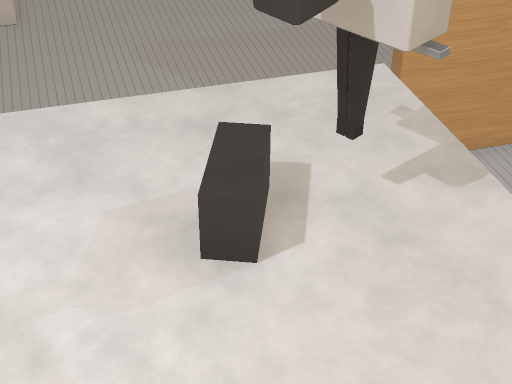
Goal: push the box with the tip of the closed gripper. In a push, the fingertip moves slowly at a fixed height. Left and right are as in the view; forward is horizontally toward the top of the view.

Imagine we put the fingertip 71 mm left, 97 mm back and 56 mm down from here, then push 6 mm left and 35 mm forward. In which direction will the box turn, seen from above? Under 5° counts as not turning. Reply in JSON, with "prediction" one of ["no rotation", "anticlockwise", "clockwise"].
{"prediction": "no rotation"}
